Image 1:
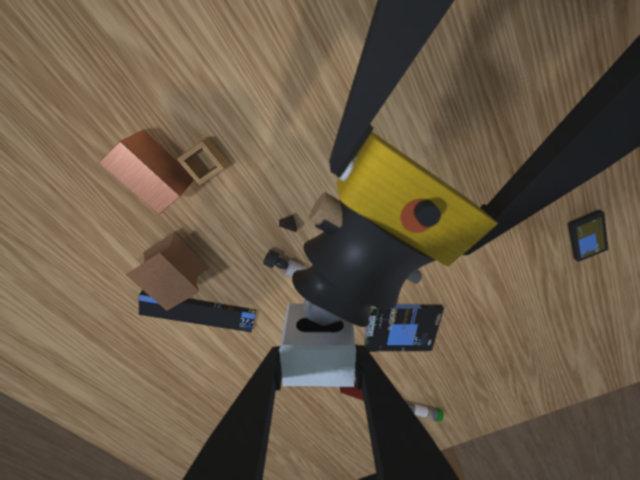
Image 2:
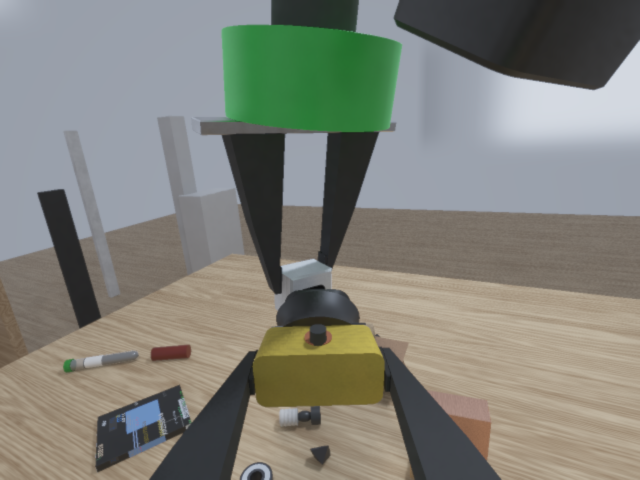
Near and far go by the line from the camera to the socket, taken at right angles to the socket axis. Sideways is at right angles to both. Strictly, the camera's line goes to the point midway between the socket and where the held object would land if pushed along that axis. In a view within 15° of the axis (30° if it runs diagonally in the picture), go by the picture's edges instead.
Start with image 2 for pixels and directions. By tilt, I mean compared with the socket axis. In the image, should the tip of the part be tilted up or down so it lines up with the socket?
down
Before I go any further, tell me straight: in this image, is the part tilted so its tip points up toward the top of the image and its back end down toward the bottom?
Yes
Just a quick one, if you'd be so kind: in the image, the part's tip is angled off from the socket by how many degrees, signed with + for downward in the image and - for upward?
-22°
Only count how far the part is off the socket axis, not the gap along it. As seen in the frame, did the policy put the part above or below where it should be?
Above
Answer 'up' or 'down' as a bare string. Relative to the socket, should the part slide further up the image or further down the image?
down
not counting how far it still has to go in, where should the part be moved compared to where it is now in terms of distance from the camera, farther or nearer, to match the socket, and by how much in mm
nearer, 2 mm
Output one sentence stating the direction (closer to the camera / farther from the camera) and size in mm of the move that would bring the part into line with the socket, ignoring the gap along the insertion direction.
Move it 2 mm closer to the camera.
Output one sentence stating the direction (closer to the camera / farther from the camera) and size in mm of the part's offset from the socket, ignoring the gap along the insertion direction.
The part is 2 mm farther from the camera.
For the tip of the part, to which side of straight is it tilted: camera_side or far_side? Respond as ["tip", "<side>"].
["tip", "far_side"]
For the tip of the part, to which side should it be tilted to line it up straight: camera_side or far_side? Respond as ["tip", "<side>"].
["tip", "camera_side"]
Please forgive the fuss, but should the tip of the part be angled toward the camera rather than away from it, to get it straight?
Yes
